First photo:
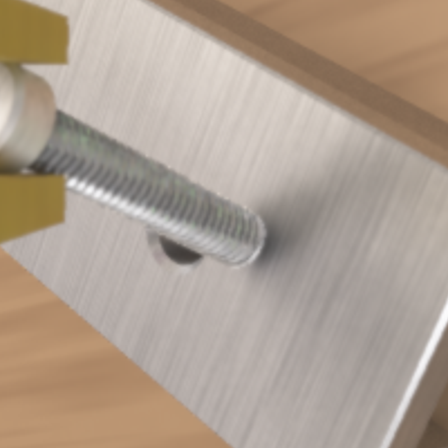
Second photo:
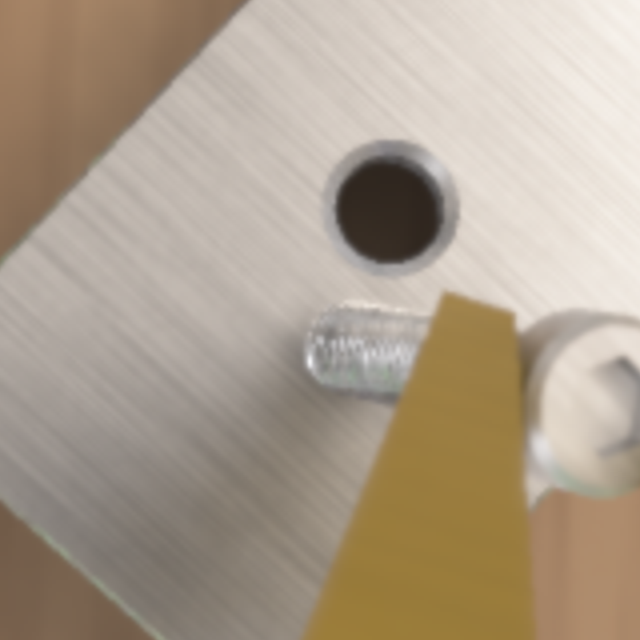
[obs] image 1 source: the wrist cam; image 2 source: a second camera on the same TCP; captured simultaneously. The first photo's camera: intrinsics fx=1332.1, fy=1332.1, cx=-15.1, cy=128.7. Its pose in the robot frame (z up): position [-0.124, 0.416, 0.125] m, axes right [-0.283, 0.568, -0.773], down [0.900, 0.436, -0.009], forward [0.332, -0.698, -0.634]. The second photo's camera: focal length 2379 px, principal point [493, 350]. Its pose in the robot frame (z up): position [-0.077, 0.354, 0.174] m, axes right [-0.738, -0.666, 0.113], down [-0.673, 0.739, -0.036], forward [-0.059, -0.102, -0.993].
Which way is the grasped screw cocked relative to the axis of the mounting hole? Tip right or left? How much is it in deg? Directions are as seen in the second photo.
Left, 19°
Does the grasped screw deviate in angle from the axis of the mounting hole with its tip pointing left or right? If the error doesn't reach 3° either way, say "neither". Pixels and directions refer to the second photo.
Left
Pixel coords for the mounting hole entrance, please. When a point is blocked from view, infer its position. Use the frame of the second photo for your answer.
[390, 208]
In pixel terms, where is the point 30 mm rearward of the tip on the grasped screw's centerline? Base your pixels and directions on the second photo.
[559, 394]
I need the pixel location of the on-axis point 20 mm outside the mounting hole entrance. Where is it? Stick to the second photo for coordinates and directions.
[415, 174]
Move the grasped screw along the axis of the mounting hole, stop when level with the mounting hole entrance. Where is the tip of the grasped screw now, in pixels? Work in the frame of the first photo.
[248, 239]
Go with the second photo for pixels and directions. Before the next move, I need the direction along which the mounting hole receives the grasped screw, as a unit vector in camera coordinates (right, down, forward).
[-0.11, 0.04, 0.99]
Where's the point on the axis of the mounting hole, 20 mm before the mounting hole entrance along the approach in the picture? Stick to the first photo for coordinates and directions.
[32, 239]
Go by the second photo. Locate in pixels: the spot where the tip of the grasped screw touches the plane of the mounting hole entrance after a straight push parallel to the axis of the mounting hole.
[346, 347]
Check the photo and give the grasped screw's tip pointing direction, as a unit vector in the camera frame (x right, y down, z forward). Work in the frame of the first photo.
[0.71, 0.35, 0.61]
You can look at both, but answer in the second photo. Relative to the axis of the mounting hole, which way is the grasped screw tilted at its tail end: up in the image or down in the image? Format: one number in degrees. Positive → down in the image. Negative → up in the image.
7
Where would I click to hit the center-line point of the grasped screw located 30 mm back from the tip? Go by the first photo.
[29, 133]
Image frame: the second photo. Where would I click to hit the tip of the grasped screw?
[347, 347]
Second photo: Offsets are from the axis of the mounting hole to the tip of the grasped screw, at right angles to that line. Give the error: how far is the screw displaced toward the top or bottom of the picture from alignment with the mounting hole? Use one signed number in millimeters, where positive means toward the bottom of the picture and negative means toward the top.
+9 mm
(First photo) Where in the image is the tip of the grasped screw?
[241, 239]
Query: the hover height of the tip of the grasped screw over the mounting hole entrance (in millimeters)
1 mm
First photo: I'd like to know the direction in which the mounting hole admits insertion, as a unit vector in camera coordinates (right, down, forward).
[0.77, 0.01, 0.63]
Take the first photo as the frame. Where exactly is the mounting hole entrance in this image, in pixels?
[177, 231]
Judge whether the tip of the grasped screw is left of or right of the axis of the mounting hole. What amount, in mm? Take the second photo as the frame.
Left, 3 mm
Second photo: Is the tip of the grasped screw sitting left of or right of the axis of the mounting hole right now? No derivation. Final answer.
Left
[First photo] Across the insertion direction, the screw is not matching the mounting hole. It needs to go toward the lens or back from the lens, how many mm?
Back from the lens, 9 mm.
